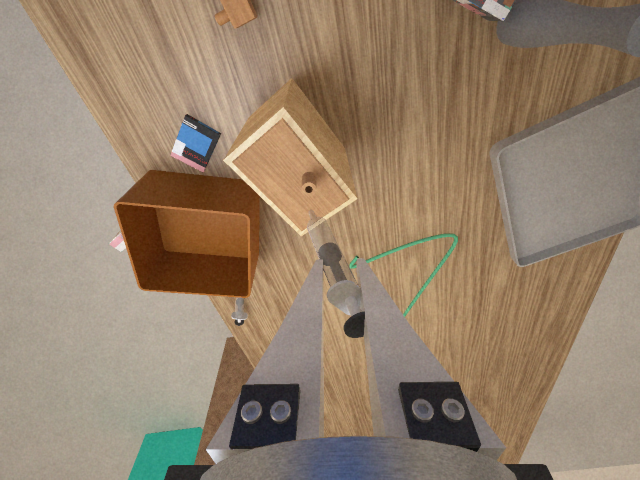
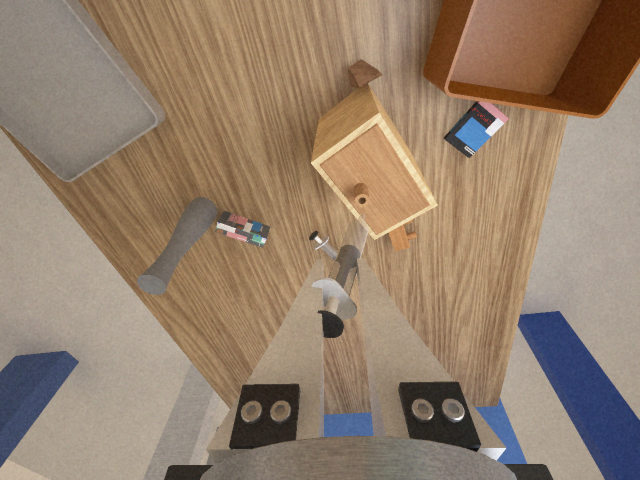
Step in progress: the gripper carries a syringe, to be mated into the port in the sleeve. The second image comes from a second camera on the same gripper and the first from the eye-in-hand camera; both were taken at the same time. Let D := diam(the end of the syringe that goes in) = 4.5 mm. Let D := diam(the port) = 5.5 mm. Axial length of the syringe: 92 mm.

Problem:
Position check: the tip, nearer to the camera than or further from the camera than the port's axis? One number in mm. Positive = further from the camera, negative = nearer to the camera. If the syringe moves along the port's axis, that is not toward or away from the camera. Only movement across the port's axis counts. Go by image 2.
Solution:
-3
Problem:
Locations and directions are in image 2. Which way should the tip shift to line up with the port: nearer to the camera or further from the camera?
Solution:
Further
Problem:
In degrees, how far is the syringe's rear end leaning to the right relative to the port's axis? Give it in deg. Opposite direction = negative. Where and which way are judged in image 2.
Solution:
-13
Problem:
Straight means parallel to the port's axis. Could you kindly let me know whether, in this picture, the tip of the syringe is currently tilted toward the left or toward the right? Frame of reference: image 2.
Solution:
The tip is tilted toward the right.
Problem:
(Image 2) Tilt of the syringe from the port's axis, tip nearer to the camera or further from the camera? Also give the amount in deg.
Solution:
3° further
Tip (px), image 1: (311, 211)
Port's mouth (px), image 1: (308, 189)
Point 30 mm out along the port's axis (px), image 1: (308, 211)
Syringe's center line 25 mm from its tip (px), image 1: (320, 234)
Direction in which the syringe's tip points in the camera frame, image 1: [-0.25, -0.59, 0.77]
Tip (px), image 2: (362, 215)
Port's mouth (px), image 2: (362, 200)
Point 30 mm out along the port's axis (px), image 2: (364, 223)
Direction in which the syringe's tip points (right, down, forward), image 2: [0.28, -0.56, 0.78]
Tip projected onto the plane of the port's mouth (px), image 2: (360, 197)
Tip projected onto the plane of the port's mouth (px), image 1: (311, 193)
